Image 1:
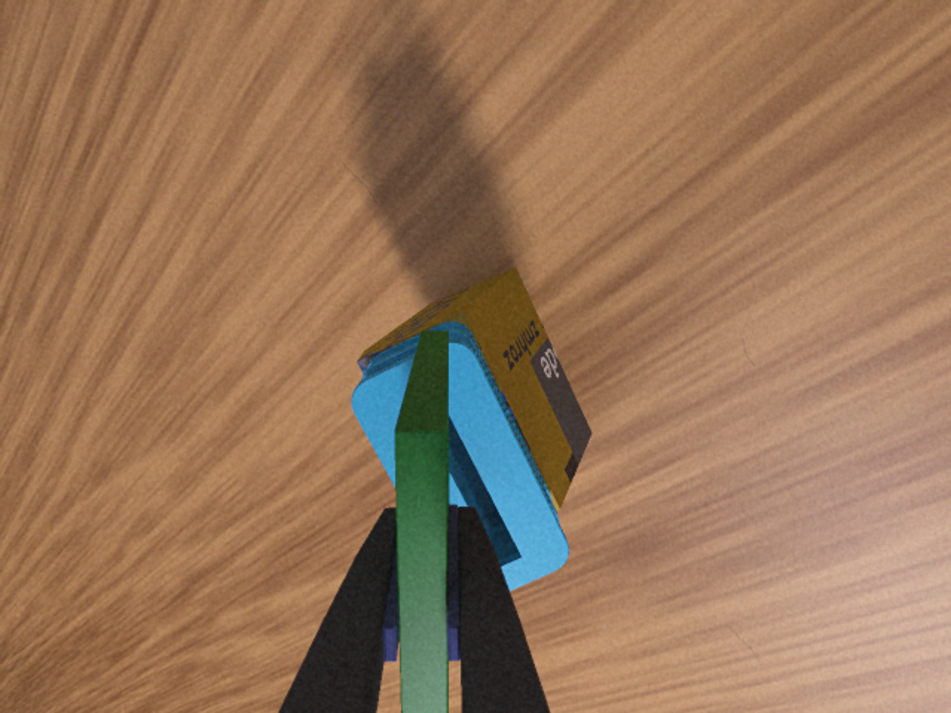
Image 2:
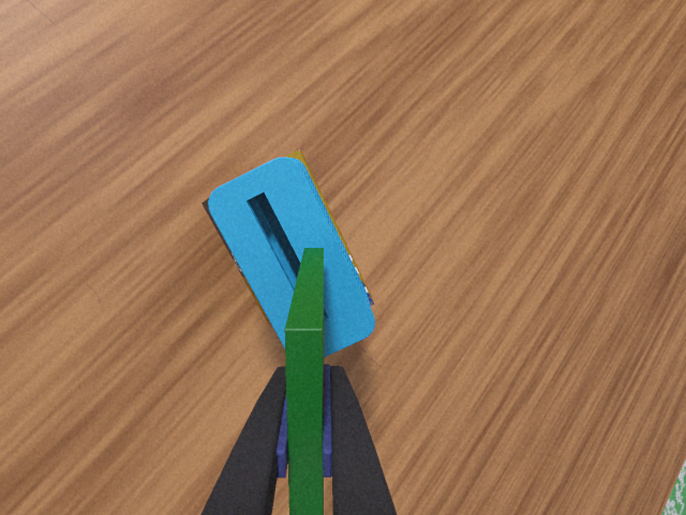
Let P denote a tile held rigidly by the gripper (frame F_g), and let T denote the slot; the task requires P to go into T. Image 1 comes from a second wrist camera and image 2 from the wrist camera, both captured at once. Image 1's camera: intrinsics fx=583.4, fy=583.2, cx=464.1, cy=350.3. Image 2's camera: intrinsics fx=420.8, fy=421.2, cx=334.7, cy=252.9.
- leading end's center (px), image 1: [436, 429]
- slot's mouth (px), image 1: [471, 486]
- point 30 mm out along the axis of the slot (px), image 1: [476, 547]
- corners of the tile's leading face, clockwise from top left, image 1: [421, 330], [448, 330], [449, 521], [424, 521]
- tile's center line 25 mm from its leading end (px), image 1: [433, 471]
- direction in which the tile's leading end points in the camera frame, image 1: [-0.02, -0.21, 0.98]
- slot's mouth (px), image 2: [288, 261]
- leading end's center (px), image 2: [314, 318]
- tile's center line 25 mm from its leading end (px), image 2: [312, 350]
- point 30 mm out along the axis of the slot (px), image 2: [279, 285]
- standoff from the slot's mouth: 7 mm
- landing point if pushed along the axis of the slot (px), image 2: [315, 311]
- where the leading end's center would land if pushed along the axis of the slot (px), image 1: [436, 419]
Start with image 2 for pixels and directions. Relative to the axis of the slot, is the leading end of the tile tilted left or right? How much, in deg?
0 degrees
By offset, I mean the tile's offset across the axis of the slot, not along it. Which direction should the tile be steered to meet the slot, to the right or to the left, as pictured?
It should be steered to the left.
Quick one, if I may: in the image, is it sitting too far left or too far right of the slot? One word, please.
right
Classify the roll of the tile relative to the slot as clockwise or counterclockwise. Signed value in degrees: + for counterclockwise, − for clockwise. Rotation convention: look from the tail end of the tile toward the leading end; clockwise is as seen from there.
-26
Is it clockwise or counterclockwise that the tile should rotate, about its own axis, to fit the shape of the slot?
counterclockwise
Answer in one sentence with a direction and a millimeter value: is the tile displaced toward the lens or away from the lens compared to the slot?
It is displaced 17 mm away from the lens.
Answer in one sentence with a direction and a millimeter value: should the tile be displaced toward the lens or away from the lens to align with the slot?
It should be displaced 17 mm toward the lens.
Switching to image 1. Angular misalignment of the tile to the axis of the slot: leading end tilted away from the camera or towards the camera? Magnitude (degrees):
0 degrees
